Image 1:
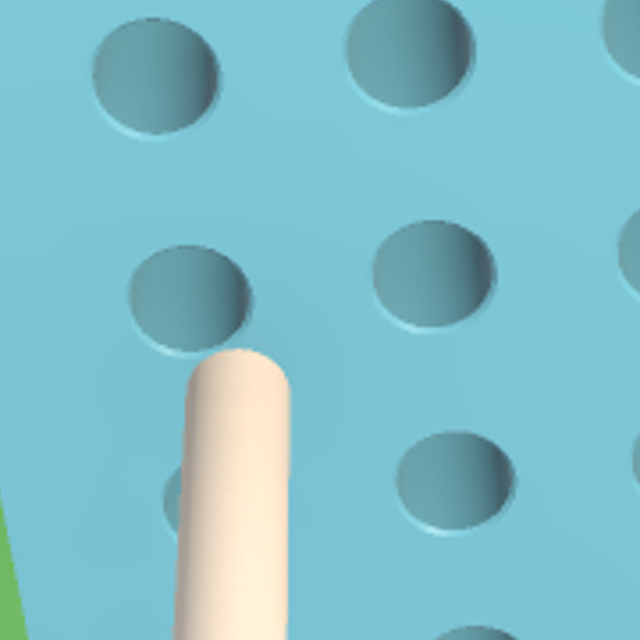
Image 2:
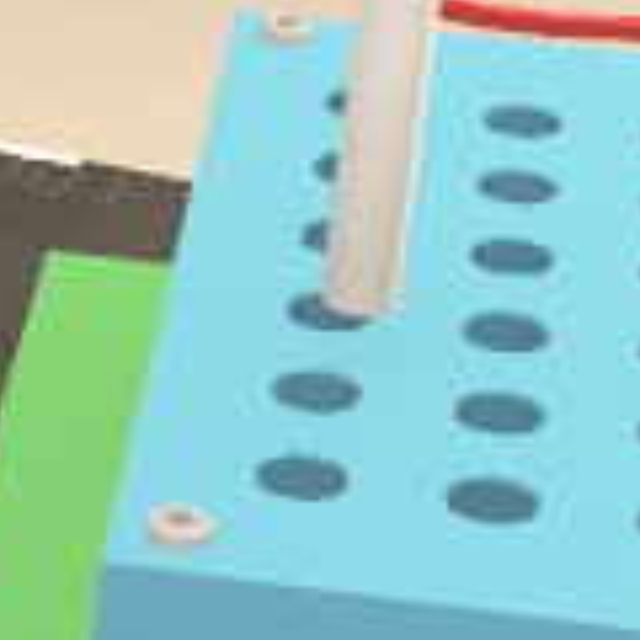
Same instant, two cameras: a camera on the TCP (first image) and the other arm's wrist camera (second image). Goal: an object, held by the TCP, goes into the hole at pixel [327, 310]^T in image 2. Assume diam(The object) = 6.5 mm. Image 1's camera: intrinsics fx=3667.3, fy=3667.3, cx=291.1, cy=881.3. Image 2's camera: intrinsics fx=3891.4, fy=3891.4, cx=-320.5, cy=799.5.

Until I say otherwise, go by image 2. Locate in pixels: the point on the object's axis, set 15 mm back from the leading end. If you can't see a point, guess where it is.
(380, 138)
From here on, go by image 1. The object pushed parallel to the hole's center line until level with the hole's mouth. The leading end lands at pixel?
(238, 363)
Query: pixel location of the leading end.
(237, 394)
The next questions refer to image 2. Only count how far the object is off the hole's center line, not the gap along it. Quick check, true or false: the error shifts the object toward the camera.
True
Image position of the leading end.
(358, 299)
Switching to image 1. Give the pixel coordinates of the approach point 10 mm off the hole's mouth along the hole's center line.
(184, 386)
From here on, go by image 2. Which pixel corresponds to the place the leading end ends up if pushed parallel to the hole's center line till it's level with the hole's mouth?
(353, 337)
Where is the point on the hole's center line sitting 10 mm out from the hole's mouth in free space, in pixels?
(341, 205)
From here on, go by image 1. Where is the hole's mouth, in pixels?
(189, 302)
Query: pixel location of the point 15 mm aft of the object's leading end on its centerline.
(233, 527)
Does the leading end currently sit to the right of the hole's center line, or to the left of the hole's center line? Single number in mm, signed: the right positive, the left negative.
3.3
